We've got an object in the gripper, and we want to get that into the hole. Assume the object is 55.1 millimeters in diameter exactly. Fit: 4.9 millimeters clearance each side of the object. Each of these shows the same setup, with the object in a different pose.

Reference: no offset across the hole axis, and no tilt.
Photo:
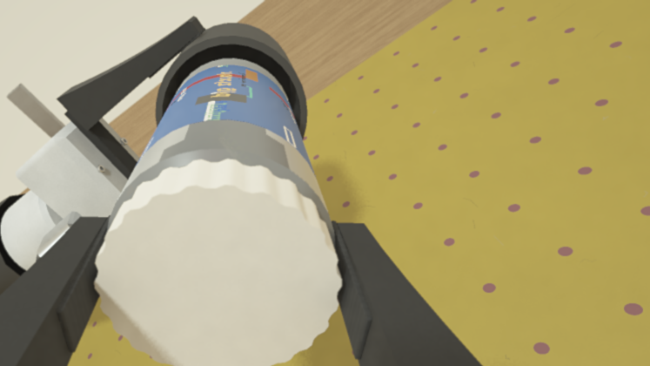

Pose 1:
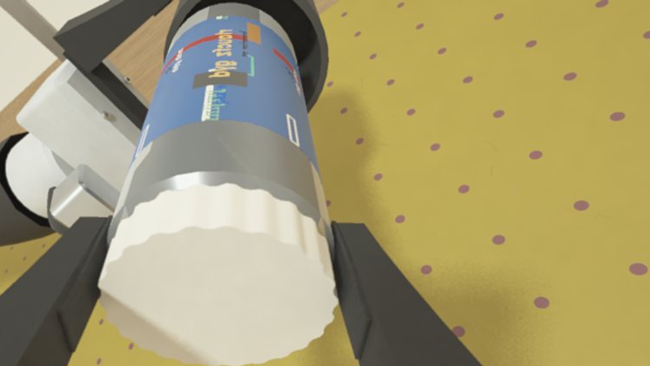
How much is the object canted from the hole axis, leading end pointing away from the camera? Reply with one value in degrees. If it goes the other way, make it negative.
0.0
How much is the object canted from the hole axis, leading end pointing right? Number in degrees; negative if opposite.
0.0
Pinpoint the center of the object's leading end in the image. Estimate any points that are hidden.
(231,74)

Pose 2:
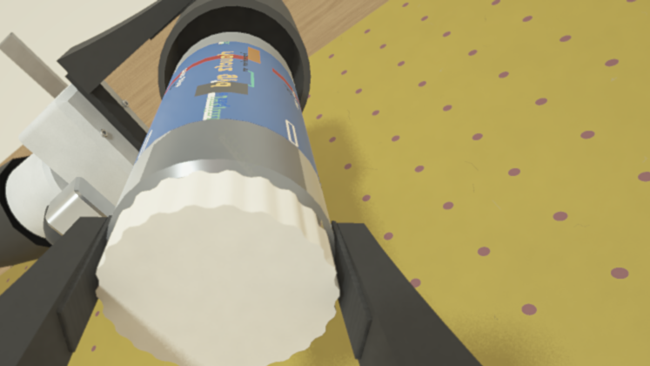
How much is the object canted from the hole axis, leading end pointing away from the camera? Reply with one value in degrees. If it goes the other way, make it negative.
0.0
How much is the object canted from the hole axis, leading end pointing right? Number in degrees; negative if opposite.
0.3
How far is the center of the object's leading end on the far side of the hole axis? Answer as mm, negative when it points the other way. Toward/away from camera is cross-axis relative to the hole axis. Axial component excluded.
1.9
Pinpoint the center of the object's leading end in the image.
(232,99)

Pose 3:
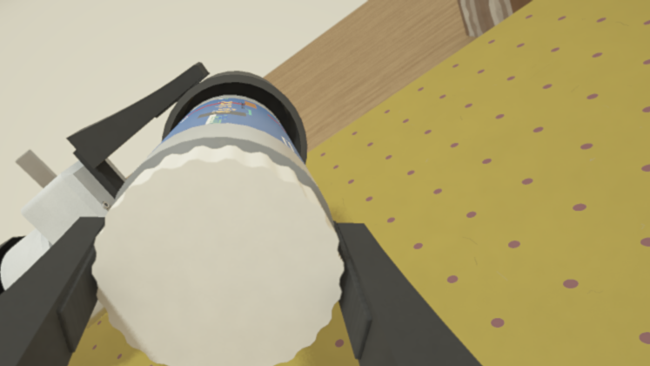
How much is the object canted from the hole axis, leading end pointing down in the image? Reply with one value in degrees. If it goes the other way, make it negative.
0.1
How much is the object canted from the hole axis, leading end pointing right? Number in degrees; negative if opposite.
0.1
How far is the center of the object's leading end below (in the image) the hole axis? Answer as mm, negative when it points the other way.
0.4
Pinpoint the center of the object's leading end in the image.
(231,155)

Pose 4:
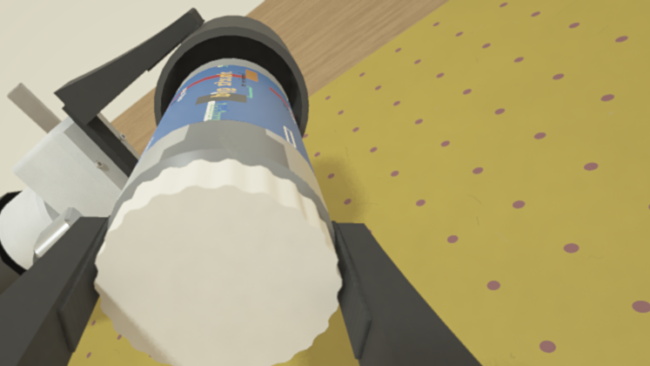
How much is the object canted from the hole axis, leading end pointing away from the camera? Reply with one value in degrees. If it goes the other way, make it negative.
0.0
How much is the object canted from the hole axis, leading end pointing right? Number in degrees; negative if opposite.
-0.1
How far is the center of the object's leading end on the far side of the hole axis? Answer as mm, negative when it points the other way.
3.6
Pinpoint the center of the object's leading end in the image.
(231,122)

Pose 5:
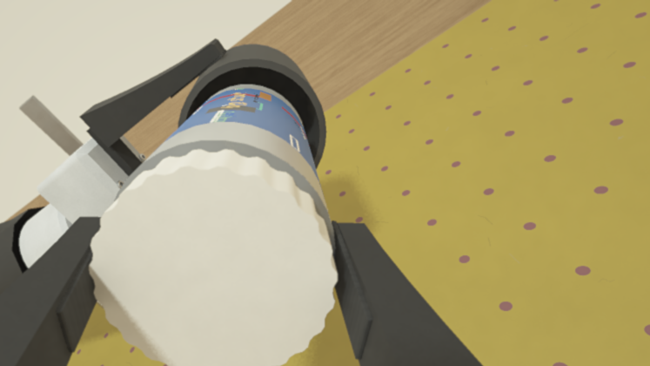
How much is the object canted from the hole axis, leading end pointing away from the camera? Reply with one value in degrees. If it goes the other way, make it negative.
4.8
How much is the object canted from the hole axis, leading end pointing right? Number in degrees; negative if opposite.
3.2
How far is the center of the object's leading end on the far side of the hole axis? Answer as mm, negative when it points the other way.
2.0
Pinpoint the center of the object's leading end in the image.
(247,146)

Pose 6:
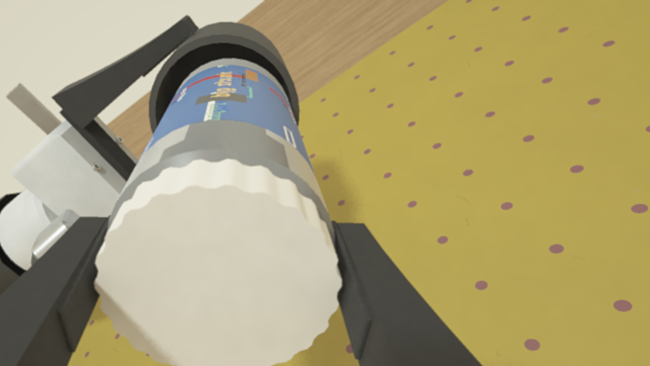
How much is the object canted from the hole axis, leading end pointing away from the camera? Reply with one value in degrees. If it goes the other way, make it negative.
0.0
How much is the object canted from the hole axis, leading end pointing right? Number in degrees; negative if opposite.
0.0
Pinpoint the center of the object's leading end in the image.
(231,122)

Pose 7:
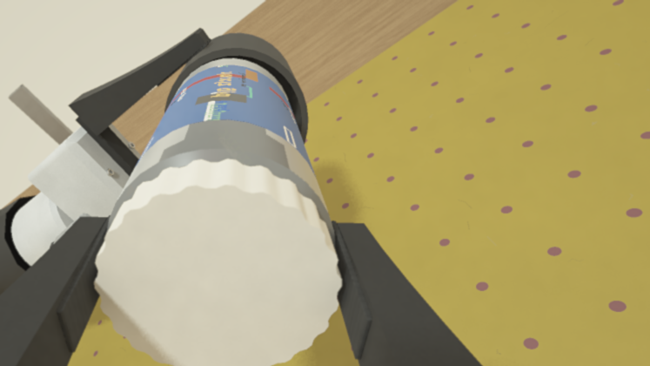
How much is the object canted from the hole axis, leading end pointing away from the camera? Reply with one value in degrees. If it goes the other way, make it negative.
0.0
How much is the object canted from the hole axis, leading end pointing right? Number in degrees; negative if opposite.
0.0
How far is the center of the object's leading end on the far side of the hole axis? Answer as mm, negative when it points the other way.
-5.6
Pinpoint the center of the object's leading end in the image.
(231,122)
